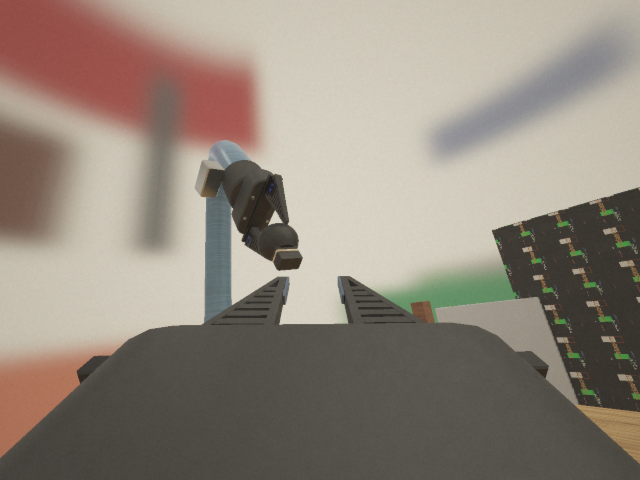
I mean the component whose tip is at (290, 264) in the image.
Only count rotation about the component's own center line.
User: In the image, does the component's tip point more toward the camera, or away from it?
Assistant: Toward
